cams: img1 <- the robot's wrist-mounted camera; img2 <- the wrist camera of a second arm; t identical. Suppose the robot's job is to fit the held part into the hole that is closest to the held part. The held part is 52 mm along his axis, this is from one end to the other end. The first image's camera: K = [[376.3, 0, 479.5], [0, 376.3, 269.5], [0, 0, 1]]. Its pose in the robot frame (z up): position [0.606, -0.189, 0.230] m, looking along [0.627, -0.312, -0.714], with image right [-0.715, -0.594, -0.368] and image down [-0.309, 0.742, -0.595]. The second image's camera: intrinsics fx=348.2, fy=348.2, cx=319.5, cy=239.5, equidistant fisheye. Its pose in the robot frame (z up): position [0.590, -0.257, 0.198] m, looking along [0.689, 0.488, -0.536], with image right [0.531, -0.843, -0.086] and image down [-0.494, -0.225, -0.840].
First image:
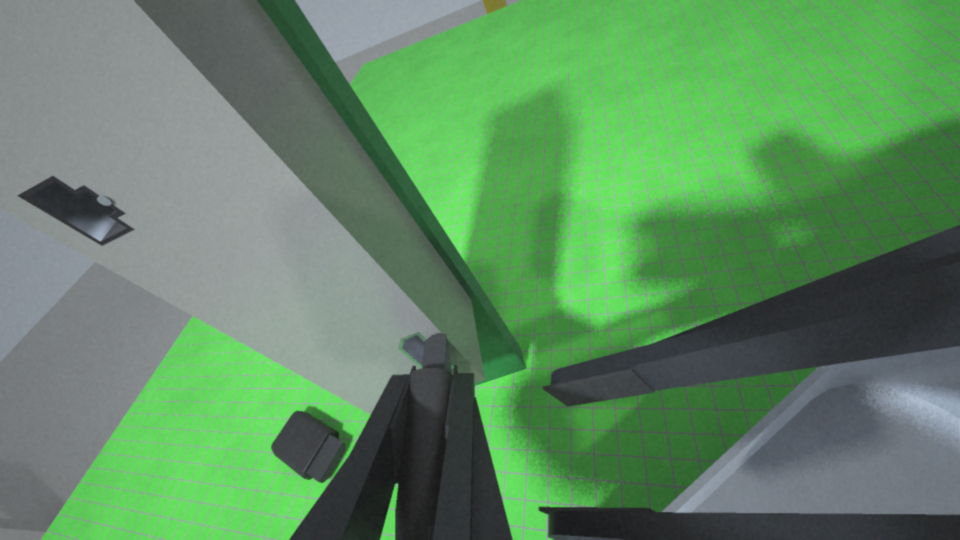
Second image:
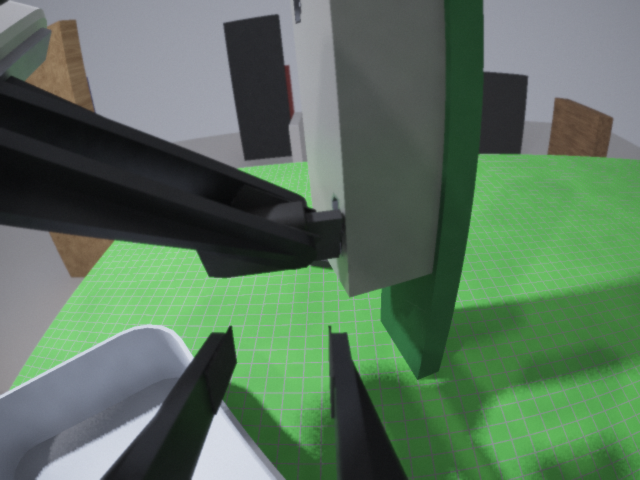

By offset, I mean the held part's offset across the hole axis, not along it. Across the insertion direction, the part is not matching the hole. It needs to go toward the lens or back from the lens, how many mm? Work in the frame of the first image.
Back from the lens, 1.9 mm.

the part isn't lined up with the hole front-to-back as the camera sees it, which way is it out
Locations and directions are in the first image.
forward, toward the camera

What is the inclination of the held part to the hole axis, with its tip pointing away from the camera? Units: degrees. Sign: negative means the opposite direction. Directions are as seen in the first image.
-1.9

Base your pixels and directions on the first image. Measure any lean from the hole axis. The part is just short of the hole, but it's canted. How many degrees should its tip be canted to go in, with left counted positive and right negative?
+8.0°

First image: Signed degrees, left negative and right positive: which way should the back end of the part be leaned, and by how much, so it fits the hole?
+8.0°

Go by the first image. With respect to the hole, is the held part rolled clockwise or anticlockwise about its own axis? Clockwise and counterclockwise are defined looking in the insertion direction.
clockwise

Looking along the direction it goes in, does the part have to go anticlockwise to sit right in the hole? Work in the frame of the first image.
Yes
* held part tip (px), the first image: (438, 353)
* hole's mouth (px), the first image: (425, 355)
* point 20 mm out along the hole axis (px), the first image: (428, 415)
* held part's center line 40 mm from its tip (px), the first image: (428, 493)
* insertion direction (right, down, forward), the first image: [-0.15, -0.72, 0.68]
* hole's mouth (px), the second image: (336, 225)
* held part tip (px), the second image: (339, 231)
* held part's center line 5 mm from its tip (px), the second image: (325, 233)
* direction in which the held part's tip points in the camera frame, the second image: [0.99, -0.13, 0.10]
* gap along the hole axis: 0.8 mm
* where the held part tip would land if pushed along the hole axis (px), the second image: (341, 231)
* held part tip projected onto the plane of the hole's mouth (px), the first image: (438, 351)
